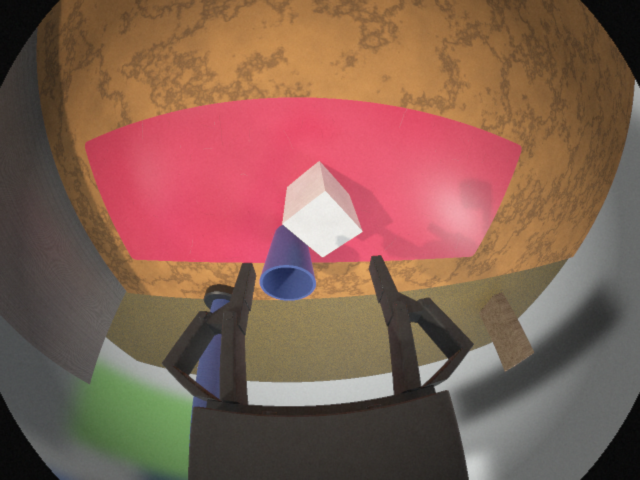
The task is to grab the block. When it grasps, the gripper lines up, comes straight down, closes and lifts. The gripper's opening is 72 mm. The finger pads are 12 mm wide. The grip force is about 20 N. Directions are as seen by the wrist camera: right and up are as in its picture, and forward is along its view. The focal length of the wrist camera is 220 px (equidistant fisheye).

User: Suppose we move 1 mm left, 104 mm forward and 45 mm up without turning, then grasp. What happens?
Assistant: A finger hits the block on the way in.
